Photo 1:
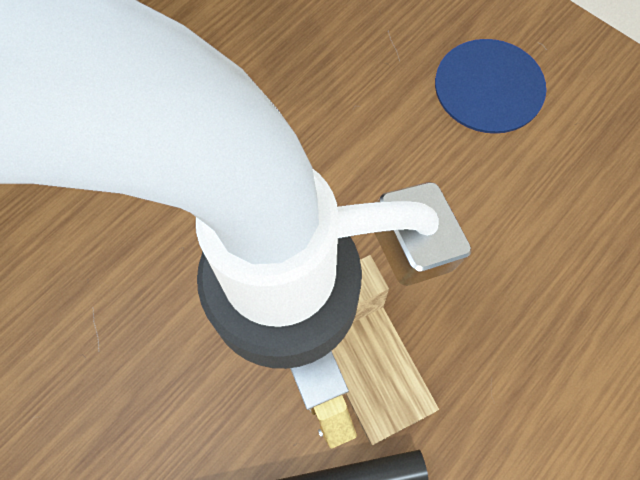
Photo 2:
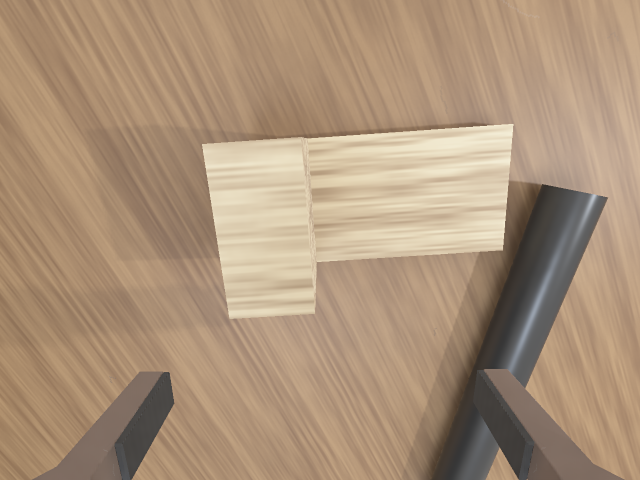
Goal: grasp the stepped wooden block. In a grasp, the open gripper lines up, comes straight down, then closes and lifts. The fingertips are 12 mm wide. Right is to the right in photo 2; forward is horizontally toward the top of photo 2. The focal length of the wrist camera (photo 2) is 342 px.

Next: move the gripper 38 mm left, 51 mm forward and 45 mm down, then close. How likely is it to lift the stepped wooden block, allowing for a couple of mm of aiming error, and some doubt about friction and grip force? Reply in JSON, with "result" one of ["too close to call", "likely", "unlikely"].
{"result": "likely"}

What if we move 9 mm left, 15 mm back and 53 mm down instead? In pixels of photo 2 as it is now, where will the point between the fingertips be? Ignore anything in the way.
(303, 337)

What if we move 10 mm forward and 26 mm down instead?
(322, 318)

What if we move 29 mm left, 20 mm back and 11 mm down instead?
(244, 411)
